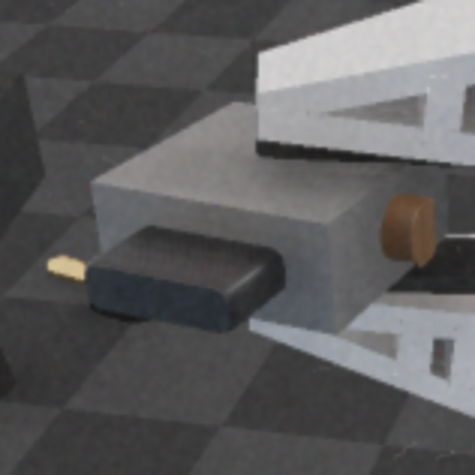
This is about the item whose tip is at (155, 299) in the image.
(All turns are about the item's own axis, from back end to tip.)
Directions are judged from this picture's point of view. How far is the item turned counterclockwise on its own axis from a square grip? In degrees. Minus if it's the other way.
11
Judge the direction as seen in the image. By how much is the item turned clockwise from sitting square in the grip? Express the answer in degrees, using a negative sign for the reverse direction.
-11
